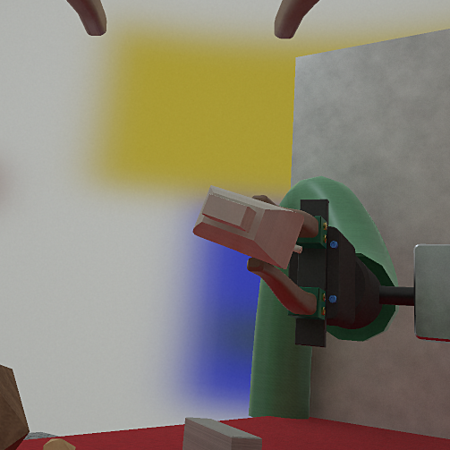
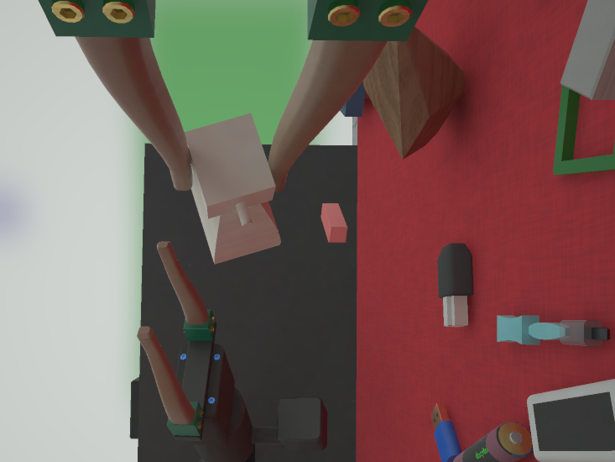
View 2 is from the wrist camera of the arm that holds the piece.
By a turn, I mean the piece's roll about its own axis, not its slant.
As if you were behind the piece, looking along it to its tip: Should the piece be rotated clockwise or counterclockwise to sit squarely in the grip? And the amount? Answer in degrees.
clockwise, 18 deg
